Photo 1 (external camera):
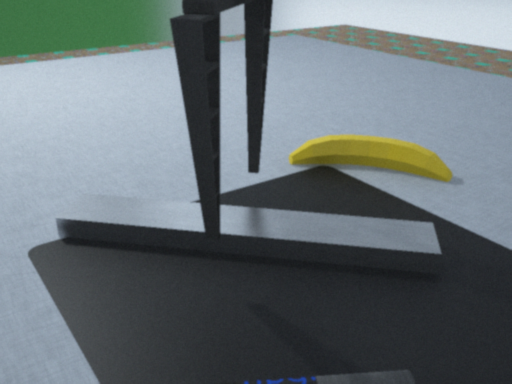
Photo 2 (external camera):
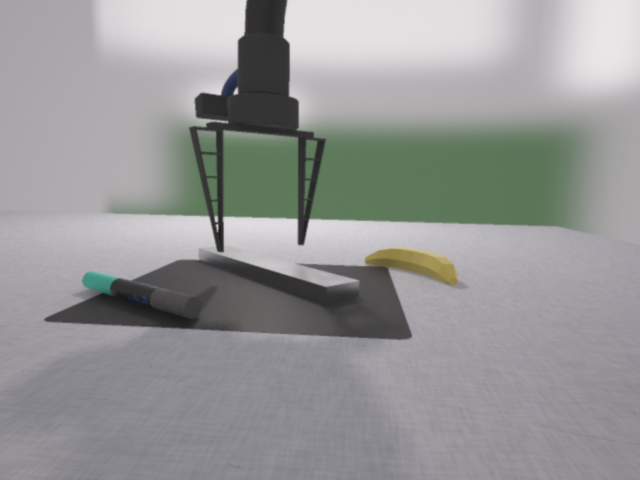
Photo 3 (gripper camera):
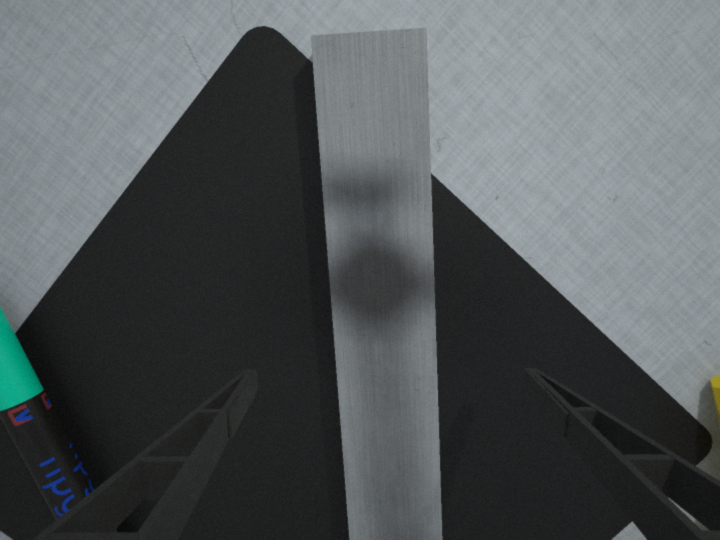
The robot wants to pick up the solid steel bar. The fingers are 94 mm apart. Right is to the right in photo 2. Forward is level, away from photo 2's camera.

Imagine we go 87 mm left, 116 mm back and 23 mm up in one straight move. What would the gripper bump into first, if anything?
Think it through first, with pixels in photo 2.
Path of the gripper's tip: (263, 248) to (137, 240)
Height above the table: 28 mm to 51 mm
Nothing is in the way.
Answer: Nothing
